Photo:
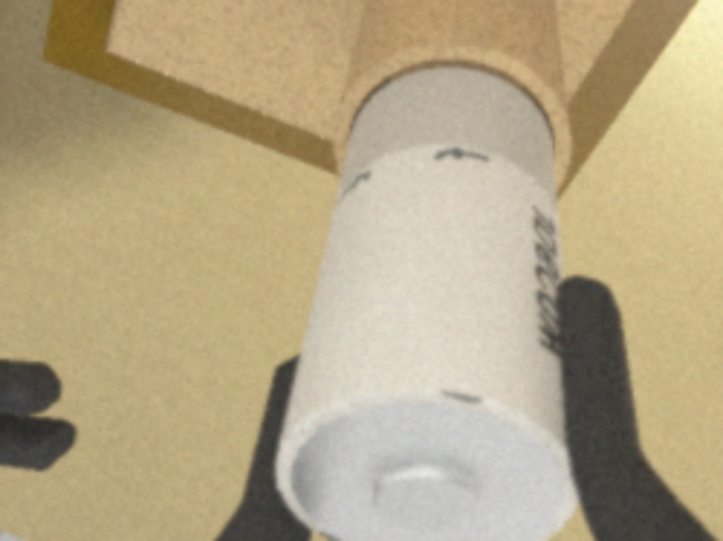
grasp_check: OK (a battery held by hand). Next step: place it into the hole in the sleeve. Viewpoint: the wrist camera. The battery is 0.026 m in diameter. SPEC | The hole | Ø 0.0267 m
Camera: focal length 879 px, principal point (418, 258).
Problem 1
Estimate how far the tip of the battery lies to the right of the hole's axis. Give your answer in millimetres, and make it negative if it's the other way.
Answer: 0
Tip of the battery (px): (450, 156)
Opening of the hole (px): (451, 151)
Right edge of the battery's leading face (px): (552, 163)
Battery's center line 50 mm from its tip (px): (426, 492)
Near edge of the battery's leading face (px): (457, 66)
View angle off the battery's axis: 35°
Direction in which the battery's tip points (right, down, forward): [0.07, -0.66, 0.75]
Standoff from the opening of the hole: 1 mm
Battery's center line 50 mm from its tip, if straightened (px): (426, 492)
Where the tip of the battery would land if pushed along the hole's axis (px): (451, 151)
